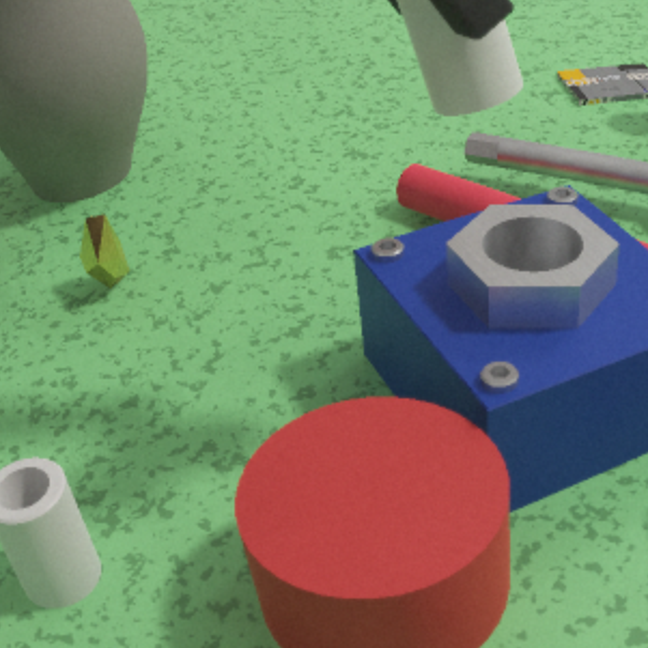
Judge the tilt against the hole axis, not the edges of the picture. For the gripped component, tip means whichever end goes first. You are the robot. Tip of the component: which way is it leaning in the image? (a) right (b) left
a

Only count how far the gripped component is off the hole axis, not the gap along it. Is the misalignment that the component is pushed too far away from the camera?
No

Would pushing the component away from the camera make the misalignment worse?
No

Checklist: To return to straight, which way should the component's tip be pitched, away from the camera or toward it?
The tip should be pitched 5° away from the camera.

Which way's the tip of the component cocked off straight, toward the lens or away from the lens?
Toward

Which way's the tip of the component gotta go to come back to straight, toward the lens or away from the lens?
Away

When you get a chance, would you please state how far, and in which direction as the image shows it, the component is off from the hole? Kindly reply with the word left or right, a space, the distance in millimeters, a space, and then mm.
left 9.9 mm

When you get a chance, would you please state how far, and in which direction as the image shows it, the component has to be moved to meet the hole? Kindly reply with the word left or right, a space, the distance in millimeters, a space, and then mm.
right 9.9 mm
